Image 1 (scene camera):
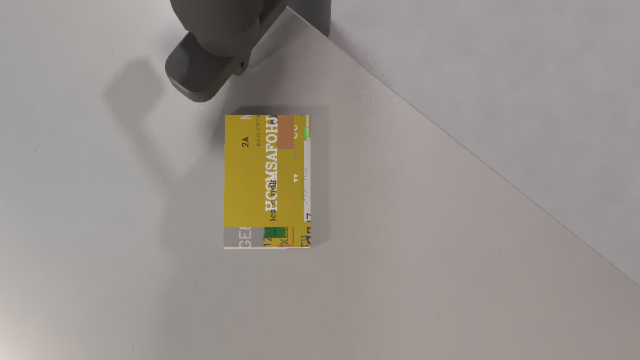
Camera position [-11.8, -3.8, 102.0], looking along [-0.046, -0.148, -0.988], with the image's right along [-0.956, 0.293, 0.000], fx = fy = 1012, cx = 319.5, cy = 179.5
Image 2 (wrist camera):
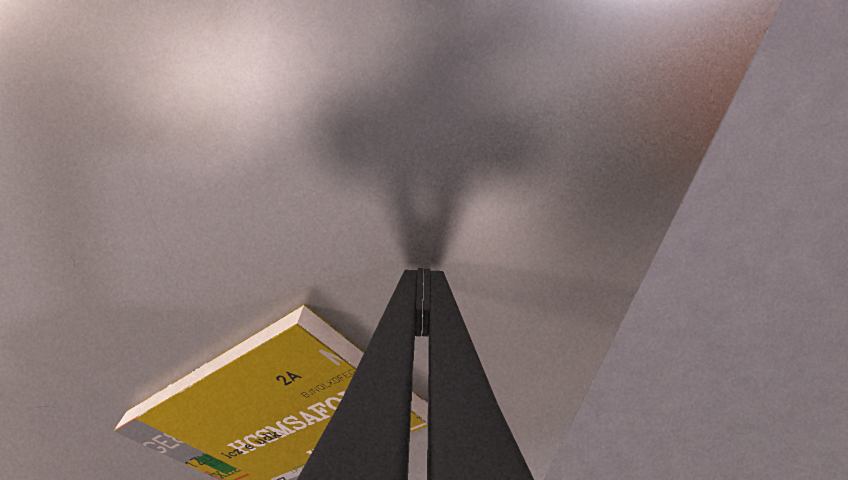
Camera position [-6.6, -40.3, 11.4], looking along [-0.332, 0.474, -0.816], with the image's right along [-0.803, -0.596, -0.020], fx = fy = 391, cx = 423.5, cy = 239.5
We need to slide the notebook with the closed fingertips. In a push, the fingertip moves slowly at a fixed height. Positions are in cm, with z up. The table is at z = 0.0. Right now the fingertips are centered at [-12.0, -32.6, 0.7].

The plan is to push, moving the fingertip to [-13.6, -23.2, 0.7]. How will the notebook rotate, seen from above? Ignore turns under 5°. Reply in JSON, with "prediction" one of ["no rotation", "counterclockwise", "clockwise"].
{"prediction": "clockwise"}
